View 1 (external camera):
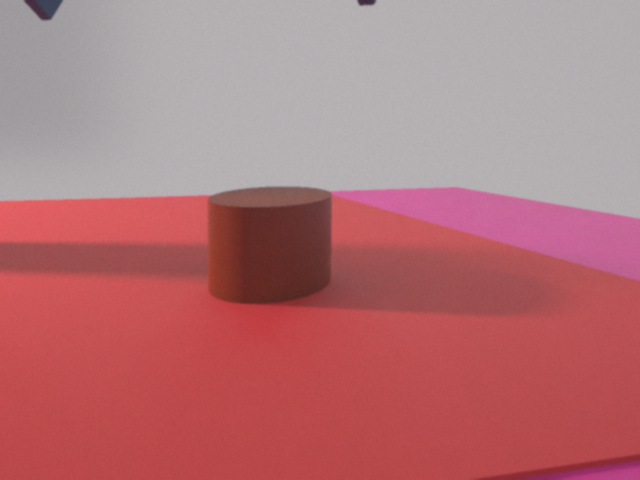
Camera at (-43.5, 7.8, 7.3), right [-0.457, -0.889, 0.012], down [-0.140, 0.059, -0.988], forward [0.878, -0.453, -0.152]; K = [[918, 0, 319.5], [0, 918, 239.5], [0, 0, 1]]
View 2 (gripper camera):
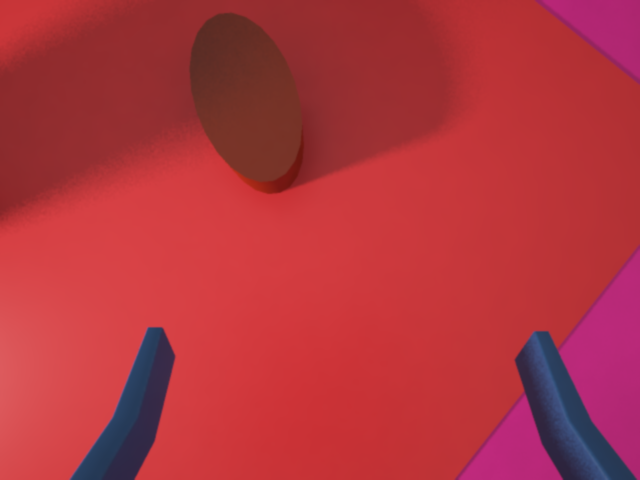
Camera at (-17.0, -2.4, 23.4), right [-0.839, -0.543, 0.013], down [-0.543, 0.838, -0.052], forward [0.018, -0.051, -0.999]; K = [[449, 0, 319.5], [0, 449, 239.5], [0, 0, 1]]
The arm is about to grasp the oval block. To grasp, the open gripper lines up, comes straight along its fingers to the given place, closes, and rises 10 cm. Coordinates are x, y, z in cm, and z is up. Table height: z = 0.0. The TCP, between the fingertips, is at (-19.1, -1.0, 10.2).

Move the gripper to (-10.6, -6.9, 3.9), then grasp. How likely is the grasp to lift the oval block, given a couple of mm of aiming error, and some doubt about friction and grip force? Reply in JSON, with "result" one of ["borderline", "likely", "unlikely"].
{"result": "likely"}
